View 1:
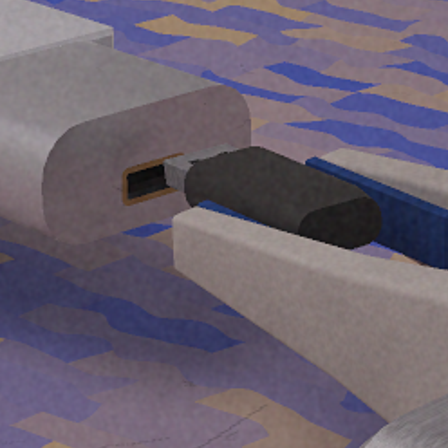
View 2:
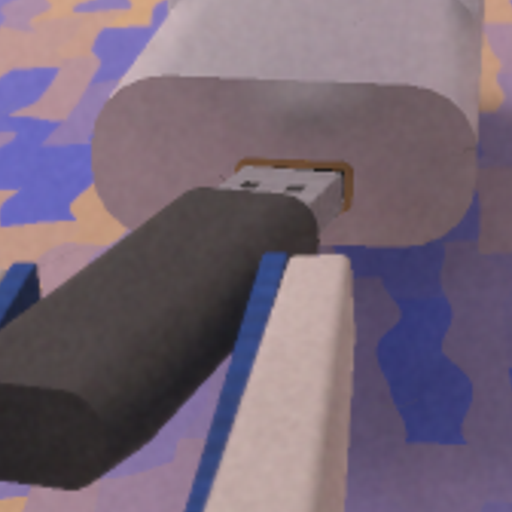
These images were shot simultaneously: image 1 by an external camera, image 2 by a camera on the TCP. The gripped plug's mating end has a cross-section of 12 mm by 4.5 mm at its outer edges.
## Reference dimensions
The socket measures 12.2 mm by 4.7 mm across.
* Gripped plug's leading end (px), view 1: (196, 164)
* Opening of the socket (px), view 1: (154, 179)
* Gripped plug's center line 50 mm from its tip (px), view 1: (339, 227)
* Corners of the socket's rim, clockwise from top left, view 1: (126, 174), (181, 158), (181, 183), (127, 200)
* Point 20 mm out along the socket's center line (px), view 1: (232, 208)
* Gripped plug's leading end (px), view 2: (293, 187)
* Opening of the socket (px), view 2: (294, 185)
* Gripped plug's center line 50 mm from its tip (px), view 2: (20, 432)
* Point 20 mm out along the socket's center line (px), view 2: (265, 276)
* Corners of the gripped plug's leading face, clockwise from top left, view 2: (244, 164), (342, 172), (343, 210), (245, 203)
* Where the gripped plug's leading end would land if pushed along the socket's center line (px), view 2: (305, 150)
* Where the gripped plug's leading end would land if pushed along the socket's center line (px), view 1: (159, 151)
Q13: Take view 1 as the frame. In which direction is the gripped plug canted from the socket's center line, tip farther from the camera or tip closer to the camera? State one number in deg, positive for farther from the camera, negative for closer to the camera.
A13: 16.1
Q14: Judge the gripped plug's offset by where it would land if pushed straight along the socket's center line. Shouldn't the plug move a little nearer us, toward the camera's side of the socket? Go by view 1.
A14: No
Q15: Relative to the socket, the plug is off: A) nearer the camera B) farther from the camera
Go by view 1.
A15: A
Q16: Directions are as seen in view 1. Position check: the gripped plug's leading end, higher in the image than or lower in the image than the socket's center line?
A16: Higher
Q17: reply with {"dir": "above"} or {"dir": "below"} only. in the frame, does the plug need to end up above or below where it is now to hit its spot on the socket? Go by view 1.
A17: {"dir": "below"}
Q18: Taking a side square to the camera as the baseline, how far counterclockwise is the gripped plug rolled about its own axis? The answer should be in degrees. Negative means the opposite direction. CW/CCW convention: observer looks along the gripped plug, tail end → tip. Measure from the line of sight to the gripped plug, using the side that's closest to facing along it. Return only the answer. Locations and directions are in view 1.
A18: 35.5
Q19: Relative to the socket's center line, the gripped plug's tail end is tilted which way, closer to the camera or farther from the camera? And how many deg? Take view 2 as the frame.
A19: Closer, 1.7 degrees
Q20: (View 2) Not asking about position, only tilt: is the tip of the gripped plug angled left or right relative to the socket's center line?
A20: Right
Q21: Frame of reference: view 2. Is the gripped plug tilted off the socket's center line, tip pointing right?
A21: Yes
